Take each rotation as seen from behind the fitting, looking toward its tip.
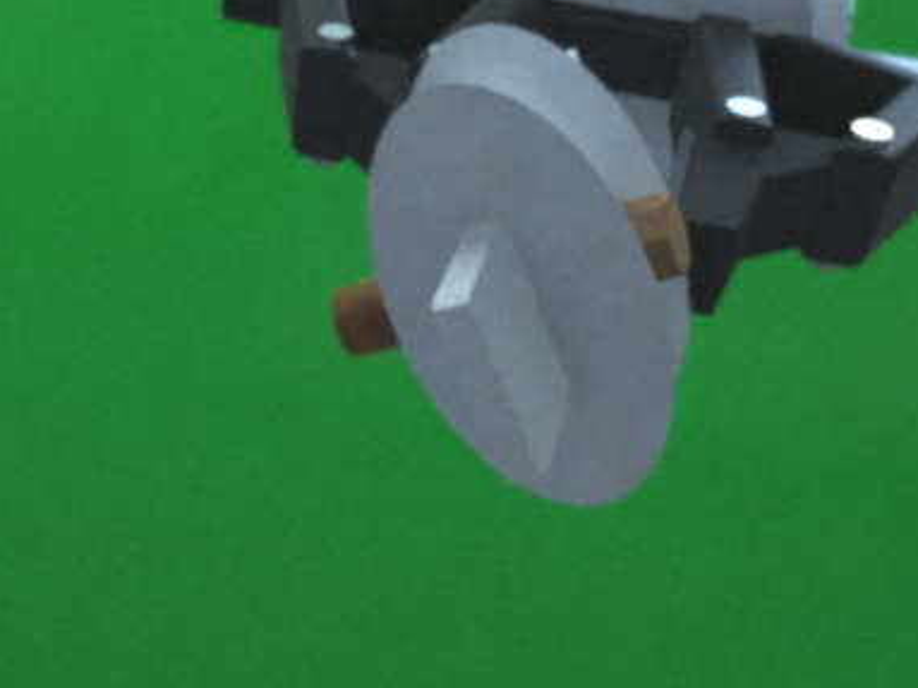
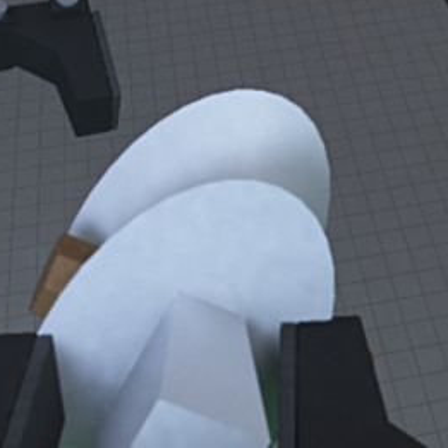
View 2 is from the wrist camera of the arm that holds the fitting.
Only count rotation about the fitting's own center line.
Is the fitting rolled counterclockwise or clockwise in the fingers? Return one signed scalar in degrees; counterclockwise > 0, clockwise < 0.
-30
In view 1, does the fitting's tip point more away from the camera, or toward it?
Toward
